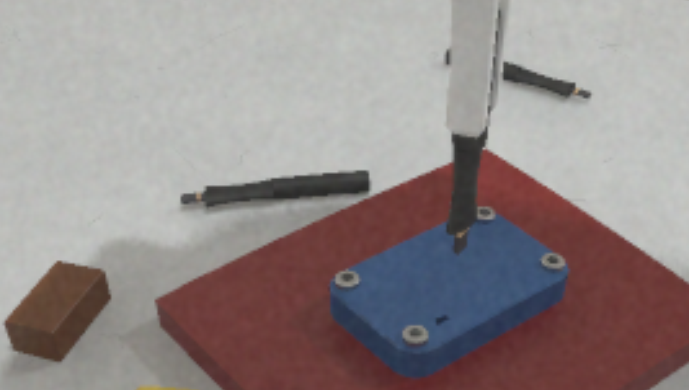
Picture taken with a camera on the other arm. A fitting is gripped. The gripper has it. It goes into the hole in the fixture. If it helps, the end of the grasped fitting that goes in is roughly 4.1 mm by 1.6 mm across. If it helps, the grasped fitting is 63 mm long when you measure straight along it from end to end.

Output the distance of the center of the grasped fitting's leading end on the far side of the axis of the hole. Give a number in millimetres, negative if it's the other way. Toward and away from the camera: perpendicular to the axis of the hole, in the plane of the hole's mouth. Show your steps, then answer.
Tip at (459, 250), hole at (441, 319)
Gap along the axis ≈ 24.9 mm
Pushed straight in, it lands at (452, 326)
Its miss has a component of 6.2 px toward the camera
Scale that way ≈ 2.58 px/mm
Offset = 6.2 / 2.58 = 2.4 mm
=> -2.4

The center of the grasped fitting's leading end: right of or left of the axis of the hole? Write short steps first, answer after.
Tip at (459, 250), hole at (441, 319)
Gap along the axis ≈ 24.9 mm
Pushed straight in, it lands at (452, 326)
Its miss has a component of 10.9 px right
Scale that way ≈ 3.9 px/mm
Offset = 10.9 / 3.9 = 2.8 mm
=> right
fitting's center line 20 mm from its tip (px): (465, 181)
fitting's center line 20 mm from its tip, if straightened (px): (465, 181)
